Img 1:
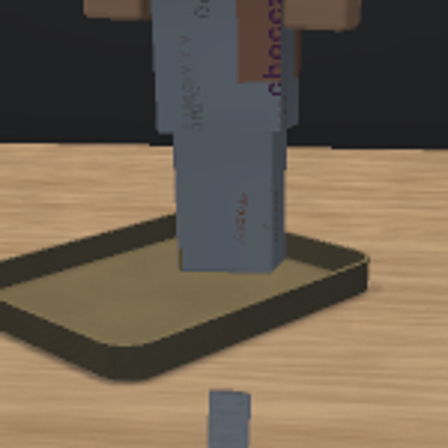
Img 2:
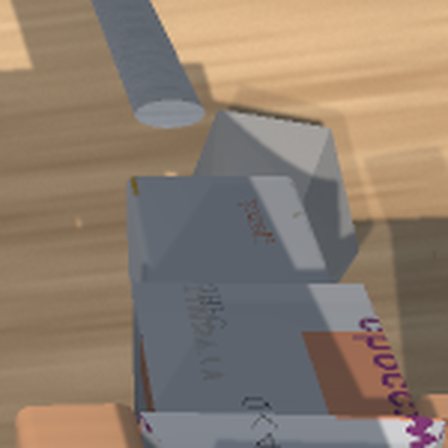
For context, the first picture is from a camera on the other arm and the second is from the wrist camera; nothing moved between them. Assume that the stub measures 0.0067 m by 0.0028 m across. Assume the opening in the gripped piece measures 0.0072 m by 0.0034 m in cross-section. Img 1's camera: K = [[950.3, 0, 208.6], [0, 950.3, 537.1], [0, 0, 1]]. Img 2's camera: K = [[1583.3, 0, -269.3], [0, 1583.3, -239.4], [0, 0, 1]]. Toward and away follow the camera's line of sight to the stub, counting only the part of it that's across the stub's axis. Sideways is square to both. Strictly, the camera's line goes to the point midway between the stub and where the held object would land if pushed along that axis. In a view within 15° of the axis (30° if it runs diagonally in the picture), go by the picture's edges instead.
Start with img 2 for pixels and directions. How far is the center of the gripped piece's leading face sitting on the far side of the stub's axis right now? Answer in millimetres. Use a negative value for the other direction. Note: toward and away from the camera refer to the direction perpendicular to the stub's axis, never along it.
2

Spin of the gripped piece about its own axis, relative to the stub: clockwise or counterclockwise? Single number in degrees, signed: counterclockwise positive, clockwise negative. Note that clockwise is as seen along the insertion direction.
0

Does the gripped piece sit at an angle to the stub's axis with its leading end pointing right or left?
right

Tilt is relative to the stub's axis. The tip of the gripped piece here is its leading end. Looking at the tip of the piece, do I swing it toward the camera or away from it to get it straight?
Away

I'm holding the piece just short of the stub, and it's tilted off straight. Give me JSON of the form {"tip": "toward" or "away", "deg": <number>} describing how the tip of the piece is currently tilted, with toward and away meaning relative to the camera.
{"tip": "toward", "deg": 4}
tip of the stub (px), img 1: (230, 392)
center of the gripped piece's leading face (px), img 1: (232, 265)
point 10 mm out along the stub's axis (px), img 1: (233, 327)
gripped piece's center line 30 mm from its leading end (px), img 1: (228, 29)
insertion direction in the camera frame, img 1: [-0.04, 0.92, 0.39]
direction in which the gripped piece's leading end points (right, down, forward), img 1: [0.03, 0.89, 0.46]
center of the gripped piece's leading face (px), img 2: (209, 226)
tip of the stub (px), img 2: (169, 114)
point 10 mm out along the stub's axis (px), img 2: (188, 157)
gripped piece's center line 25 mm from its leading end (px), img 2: (262, 419)
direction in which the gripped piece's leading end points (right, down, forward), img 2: [0.14, -0.26, 0.95]
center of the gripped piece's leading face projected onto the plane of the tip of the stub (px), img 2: (170, 135)
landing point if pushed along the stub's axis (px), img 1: (227, 395)

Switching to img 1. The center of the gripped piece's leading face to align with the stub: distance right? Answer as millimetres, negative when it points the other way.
0
